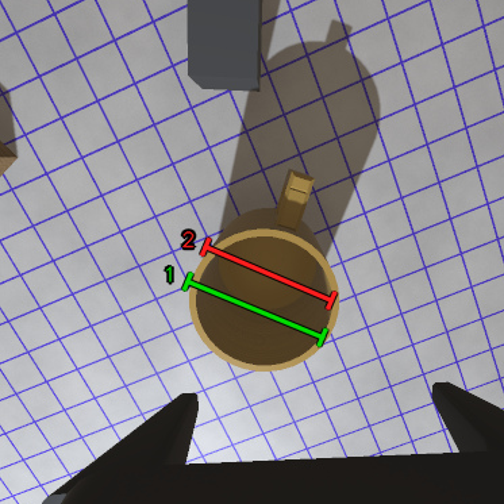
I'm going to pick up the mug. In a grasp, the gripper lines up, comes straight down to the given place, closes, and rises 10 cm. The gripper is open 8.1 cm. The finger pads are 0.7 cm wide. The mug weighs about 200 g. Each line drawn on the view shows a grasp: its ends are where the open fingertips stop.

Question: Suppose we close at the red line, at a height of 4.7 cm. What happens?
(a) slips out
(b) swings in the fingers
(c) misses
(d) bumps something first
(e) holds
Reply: e
